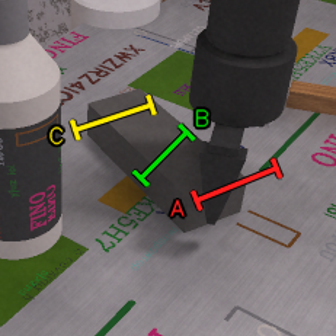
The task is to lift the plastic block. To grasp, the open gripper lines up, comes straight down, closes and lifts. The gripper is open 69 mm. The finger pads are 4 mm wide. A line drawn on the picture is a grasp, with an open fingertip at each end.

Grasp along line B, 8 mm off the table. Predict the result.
A finger hits the plastic block on the way in.
